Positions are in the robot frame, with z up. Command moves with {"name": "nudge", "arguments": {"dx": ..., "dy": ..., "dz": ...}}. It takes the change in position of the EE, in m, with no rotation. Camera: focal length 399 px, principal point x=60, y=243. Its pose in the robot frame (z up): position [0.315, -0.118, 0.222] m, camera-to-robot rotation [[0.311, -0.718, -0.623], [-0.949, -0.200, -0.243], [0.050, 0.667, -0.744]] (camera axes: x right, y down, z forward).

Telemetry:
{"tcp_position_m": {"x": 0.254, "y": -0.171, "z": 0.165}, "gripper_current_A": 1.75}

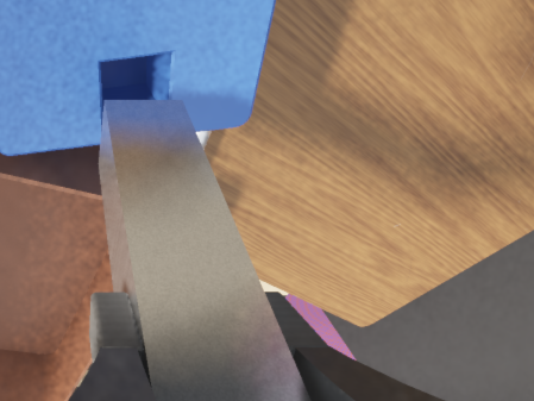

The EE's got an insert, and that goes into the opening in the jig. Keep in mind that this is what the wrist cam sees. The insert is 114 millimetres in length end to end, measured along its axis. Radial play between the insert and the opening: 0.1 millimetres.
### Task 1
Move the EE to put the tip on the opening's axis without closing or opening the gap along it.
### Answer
{"name": "nudge", "arguments": {"dx": 0.007, "dy": -0.001, "dz": 0.000}}
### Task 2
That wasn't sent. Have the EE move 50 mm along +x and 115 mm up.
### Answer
{"name": "nudge", "arguments": {"dx": 0.050, "dy": 0.000, "dz": 0.115}}
